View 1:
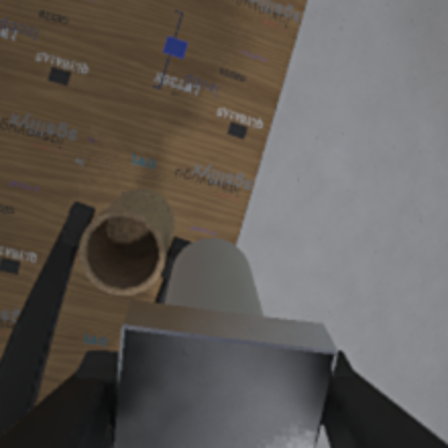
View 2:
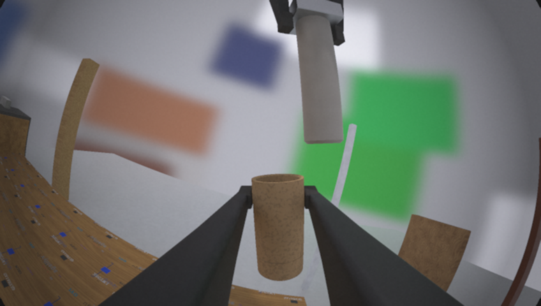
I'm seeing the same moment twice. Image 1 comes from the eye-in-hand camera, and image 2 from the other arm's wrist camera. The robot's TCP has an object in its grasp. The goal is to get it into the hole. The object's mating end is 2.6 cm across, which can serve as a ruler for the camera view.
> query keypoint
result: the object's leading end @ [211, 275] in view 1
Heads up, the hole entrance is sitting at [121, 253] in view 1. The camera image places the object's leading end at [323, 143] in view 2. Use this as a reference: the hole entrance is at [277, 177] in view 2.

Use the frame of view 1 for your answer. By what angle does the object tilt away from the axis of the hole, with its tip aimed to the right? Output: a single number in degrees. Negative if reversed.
0.0

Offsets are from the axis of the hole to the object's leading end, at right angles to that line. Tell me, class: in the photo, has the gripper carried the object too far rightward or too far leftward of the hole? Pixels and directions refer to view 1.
It has carried it too far rightward.

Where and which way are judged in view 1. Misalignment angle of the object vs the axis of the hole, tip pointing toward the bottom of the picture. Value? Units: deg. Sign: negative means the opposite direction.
0.0

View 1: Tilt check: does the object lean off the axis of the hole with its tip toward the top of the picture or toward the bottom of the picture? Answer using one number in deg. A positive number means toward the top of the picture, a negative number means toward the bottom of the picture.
0.0

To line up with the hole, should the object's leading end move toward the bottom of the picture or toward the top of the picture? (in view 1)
Up

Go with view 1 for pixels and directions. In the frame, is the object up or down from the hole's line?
It's down from the line in the frame.
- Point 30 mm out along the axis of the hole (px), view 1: [109, 275]
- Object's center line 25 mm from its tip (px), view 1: [212, 298]
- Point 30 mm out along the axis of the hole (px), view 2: [275, 127]
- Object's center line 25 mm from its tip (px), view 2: [321, 105]
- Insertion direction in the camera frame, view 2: [0.04, 1.00, 0.04]
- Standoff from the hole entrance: 19.3 mm
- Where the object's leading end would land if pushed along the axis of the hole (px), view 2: [324, 173]
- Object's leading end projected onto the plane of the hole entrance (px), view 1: [211, 261]
